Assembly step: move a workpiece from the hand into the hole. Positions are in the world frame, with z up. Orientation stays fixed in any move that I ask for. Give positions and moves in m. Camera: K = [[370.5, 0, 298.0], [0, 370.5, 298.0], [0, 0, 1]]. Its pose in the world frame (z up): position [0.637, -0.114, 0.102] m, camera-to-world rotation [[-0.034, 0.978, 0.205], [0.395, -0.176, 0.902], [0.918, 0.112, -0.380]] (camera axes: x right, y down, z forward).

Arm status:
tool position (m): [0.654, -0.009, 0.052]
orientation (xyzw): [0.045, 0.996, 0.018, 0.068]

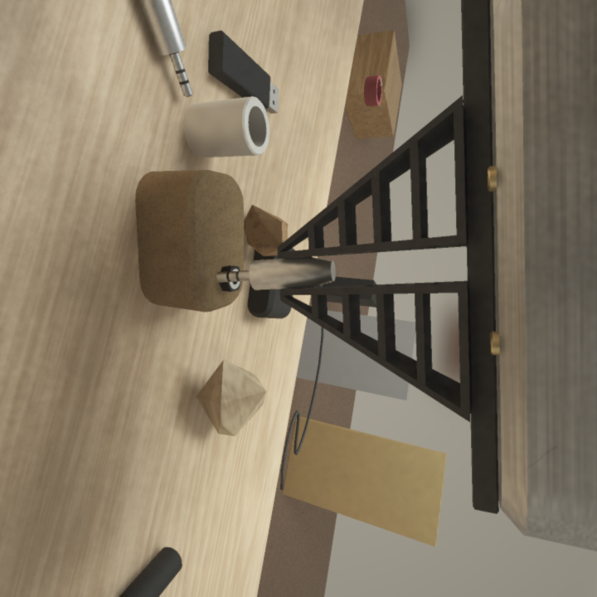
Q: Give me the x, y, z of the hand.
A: [0.654, -0.009, 0.052]
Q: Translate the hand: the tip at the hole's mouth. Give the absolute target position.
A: [0.656, 0.002, 0.052]
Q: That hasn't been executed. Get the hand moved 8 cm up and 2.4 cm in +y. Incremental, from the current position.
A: [0.000, 0.024, 0.080]
